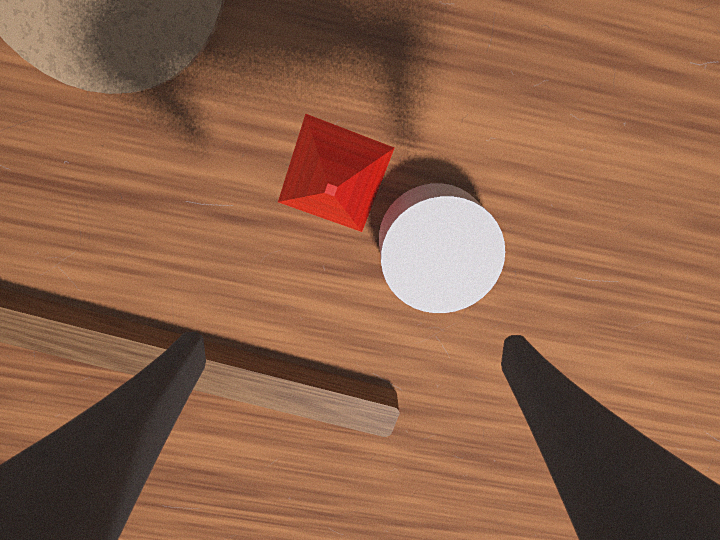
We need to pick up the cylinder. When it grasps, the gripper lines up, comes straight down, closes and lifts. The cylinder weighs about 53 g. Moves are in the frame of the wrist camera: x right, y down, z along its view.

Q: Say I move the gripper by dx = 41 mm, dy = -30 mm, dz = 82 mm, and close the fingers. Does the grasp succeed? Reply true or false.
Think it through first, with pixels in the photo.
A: Open fingertips: (355, 251) and (539, 252)
Their height above the table: 16 mm
Way in: clear.
The fingers overlap it by 11 mm from their tips.
Width at the pads: 52 mm
Once gripped, the pads press on it head-on.
Weight: about 53 g
Center of mass: (438, 247), 1 mm horizontally from the middle of where it's gripped
The pads can hold that.
Answer: true

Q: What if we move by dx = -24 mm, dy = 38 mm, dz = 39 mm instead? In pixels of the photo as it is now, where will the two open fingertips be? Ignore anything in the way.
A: (172, 440) and (403, 442)
